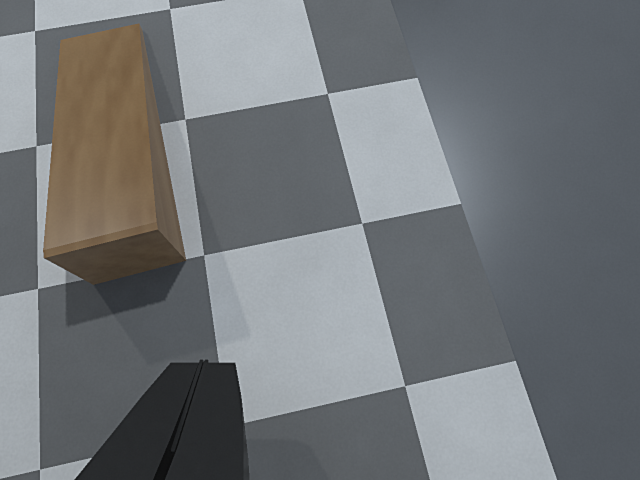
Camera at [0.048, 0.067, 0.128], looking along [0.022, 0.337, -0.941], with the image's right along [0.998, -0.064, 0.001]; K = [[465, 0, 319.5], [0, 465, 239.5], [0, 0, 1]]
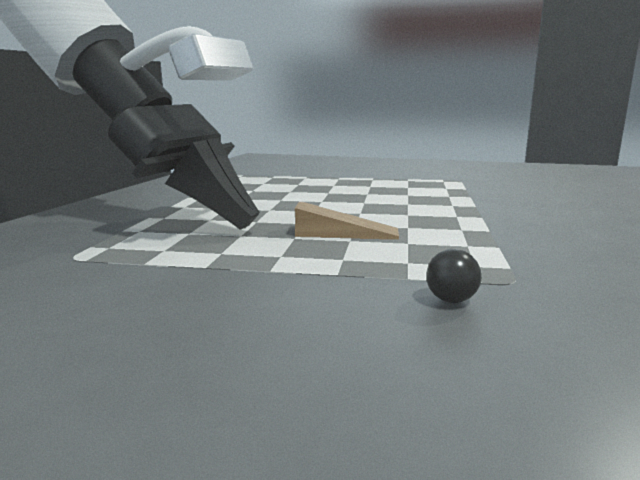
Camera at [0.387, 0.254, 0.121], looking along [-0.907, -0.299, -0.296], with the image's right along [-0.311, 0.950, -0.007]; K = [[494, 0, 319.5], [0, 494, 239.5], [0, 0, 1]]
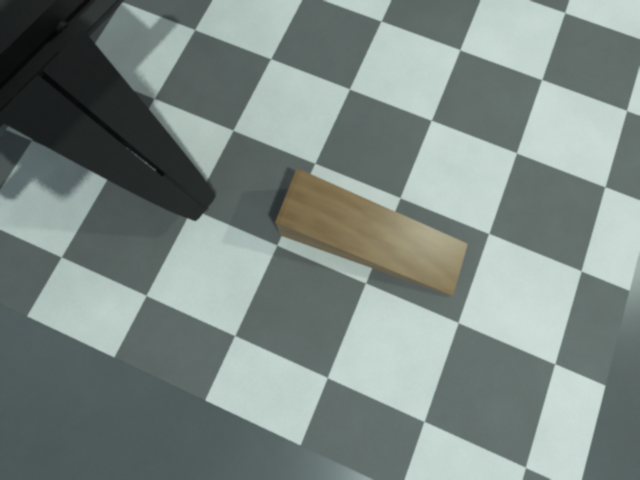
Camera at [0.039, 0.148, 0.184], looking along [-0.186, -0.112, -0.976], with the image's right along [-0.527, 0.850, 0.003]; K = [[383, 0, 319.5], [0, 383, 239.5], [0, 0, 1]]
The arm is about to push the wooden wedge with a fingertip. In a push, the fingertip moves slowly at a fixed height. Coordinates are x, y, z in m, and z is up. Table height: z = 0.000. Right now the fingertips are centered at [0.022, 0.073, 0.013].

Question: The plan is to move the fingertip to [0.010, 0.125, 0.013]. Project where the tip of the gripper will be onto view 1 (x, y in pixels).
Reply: [165, 190]

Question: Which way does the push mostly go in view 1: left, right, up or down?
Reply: up

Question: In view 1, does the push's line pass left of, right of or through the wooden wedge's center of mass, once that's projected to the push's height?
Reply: Right of it

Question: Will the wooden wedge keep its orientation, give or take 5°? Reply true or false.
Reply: false

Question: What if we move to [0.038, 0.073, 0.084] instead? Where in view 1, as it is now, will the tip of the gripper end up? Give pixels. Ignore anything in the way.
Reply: [208, 346]
